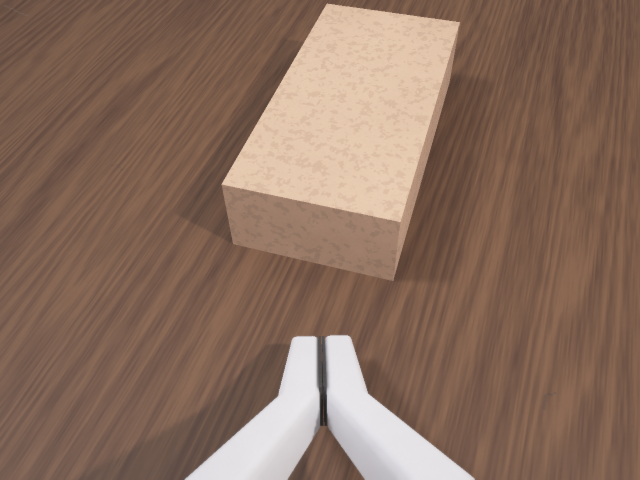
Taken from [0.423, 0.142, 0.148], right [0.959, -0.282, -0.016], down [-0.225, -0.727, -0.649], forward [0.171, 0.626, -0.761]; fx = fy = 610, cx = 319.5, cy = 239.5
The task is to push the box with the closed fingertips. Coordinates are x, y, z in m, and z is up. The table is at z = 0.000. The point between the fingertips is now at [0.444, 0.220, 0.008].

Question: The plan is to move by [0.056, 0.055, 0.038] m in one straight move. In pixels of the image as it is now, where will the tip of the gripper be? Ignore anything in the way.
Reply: [453, 71]

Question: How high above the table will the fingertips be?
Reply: 0.046 m

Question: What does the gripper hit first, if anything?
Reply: The box
